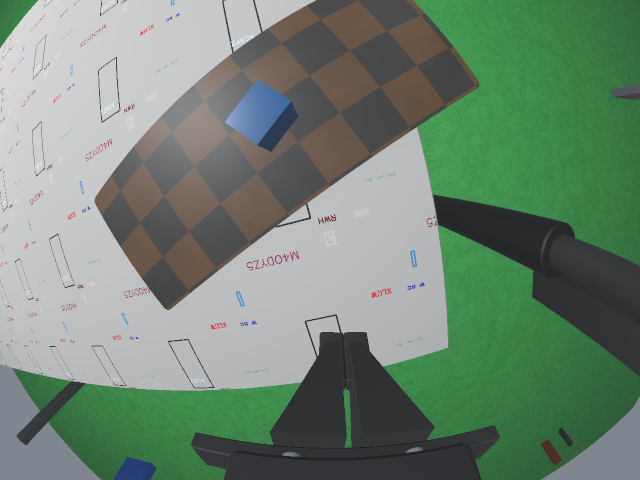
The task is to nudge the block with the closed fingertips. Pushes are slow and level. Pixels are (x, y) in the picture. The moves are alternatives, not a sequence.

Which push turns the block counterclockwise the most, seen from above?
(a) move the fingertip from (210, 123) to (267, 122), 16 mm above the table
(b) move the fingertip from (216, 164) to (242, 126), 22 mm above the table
(a)

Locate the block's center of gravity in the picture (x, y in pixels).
(264, 118)
